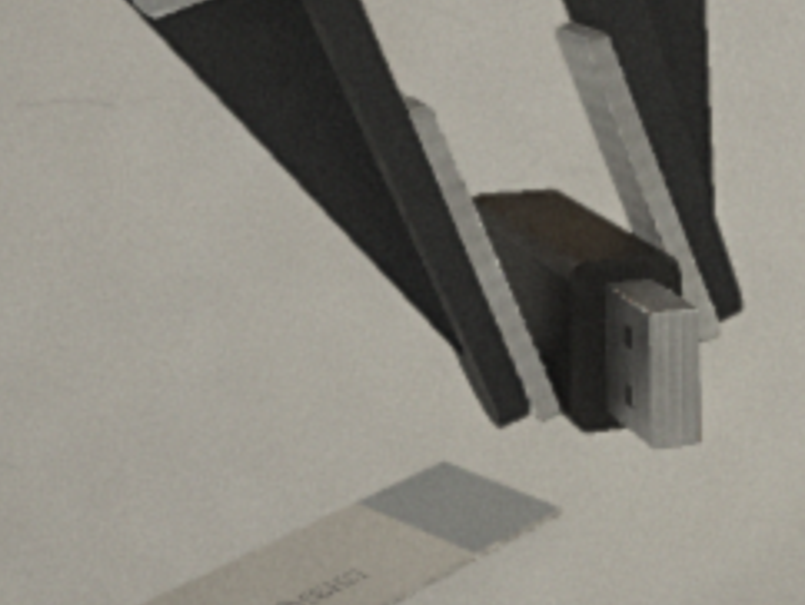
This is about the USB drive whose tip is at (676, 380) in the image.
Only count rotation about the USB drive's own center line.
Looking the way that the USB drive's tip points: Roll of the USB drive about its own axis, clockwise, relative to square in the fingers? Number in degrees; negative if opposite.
-20
